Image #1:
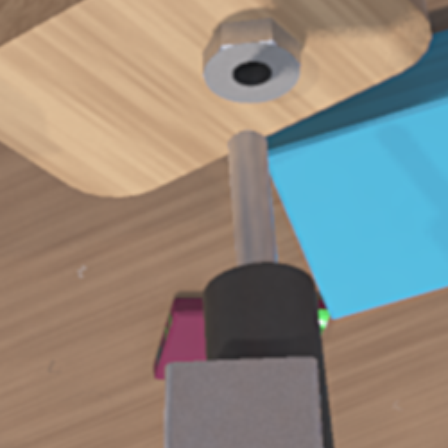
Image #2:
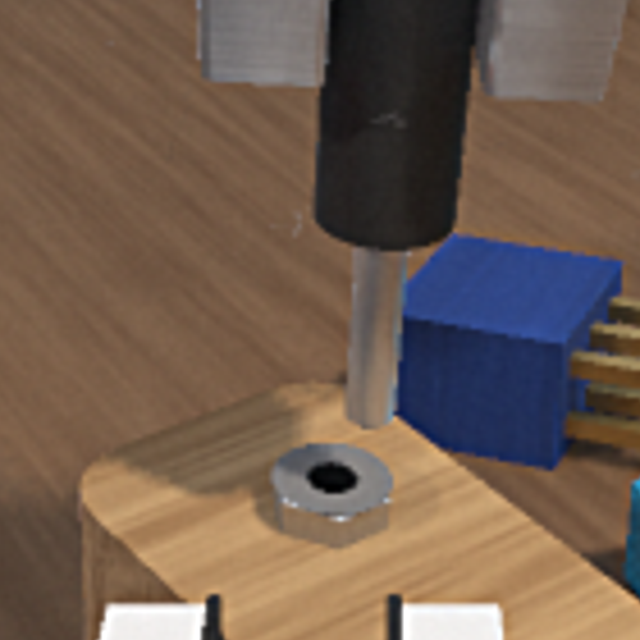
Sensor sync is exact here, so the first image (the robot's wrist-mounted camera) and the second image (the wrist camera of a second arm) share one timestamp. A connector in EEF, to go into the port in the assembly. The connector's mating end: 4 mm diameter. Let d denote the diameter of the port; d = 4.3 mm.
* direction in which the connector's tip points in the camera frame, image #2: [-0.06, 0.75, 0.65]
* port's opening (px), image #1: [252, 73]
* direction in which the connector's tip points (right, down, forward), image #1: [-0.10, -0.73, 0.68]
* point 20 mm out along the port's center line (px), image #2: [349, 265]
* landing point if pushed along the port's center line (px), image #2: [362, 485]
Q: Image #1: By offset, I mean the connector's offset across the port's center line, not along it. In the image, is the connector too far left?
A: Yes
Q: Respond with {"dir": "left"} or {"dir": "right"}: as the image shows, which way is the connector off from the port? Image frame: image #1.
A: {"dir": "left"}
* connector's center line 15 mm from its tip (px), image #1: [257, 264]
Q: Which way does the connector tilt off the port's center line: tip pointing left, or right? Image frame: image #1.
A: left
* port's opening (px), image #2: [332, 478]
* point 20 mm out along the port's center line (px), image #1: [260, 238]
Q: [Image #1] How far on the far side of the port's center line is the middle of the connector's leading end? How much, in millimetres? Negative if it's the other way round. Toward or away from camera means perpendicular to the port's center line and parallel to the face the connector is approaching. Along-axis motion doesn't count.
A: 2.4
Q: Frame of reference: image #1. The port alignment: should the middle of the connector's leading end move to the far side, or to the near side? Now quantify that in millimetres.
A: near side, 2.4 mm
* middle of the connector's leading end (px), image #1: [246, 138]
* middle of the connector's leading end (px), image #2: [368, 420]
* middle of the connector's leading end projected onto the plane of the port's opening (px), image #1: [244, 88]
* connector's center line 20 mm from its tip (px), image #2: [386, 191]
